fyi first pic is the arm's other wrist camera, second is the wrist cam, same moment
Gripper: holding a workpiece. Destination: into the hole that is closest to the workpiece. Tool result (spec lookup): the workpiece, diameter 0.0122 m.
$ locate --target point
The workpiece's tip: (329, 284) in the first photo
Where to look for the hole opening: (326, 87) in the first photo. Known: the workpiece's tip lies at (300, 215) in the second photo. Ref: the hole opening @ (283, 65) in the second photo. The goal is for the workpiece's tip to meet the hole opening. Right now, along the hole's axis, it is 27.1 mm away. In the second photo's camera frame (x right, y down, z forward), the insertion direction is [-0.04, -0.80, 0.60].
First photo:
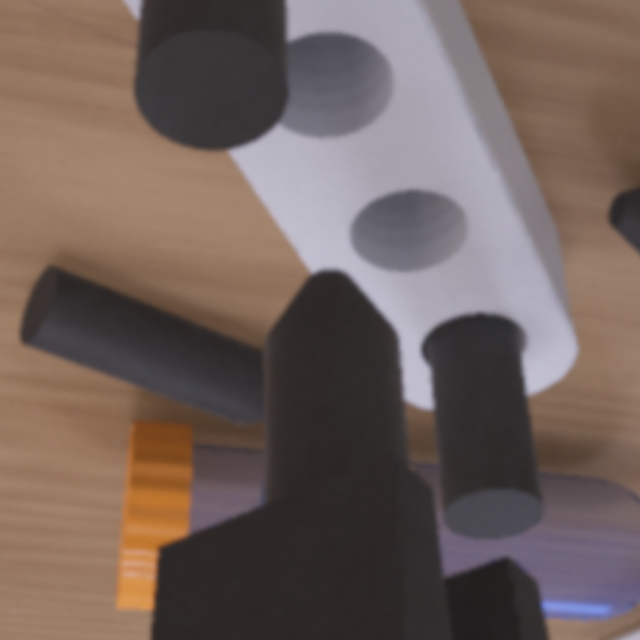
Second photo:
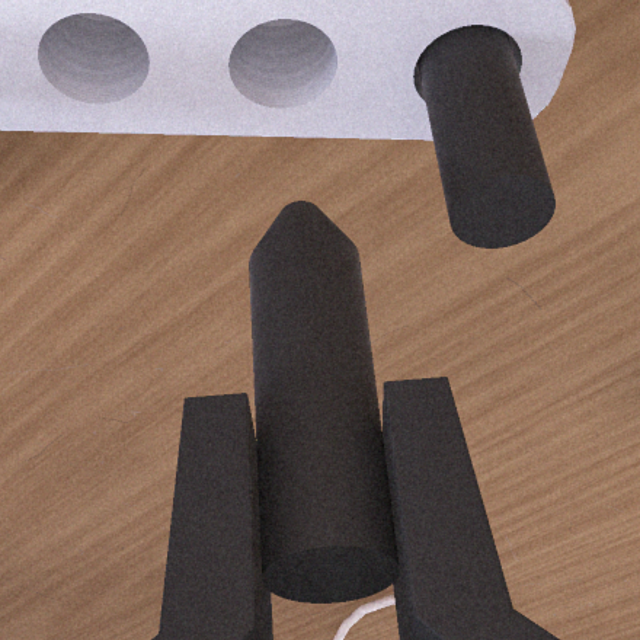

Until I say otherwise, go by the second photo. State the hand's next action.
It's lined up and straight, so push it straight in.
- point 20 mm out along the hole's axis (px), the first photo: (332, 230)
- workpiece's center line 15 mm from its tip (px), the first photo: (335, 418)
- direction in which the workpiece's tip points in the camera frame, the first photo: [-0.01, -0.83, 0.56]
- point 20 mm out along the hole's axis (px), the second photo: (291, 173)
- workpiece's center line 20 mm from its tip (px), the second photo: (312, 357)
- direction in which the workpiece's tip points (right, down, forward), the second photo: [-0.04, -0.80, 0.59]
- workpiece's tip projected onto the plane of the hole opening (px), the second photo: (287, 63)
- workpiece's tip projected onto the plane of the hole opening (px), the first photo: (321, 84)
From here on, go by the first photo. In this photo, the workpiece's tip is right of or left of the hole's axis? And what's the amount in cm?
0.05 cm left
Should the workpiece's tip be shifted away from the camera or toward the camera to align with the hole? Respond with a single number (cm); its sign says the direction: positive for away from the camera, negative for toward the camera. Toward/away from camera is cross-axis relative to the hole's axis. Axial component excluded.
0.04
